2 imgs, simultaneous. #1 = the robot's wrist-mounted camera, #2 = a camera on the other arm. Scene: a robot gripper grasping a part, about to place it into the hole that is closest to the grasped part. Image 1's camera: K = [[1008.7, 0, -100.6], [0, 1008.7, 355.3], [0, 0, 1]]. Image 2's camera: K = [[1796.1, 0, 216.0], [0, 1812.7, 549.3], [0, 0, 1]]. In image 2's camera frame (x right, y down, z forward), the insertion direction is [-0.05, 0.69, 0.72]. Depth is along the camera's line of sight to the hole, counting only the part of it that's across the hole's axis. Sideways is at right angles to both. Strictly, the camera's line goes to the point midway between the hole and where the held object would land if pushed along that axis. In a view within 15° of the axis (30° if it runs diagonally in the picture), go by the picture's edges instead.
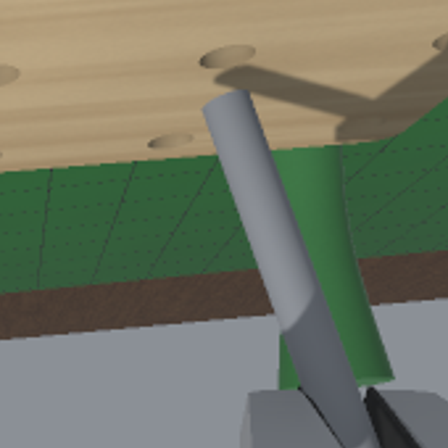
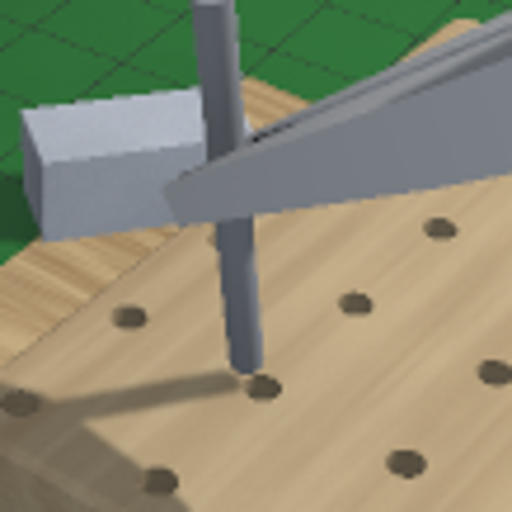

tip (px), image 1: x=225, y=100
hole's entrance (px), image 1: x=227, y=57
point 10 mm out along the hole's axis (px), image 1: x=238, y=137
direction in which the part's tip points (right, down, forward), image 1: [-0.28, -0.95, 0.15]
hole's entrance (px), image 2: x=262, y=387
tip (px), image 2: x=246, y=360
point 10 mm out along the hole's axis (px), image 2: x=266, y=340
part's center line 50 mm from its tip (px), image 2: x=224, y=128
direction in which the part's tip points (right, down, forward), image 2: [0.07, 0.55, 0.83]
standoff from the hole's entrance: 4.1 mm
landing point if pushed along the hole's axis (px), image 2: x=245, y=379
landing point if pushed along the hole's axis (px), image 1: x=220, y=68
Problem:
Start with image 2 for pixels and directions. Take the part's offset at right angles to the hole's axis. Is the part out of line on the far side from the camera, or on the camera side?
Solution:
On the far side from the camera, 1.6 mm.
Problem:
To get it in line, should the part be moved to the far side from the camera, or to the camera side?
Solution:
To the camera side, 1.6 mm.
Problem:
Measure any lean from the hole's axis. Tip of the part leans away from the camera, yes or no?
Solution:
Yes
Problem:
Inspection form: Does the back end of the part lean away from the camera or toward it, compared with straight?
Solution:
The back end leans 10.3° toward the camera.
